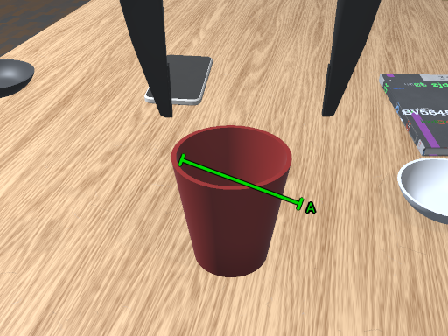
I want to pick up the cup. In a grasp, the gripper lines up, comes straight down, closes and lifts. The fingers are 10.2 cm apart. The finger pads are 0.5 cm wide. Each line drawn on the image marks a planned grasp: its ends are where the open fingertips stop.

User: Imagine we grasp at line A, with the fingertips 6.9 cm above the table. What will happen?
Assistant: It's held firmly, and lifts cleanly.
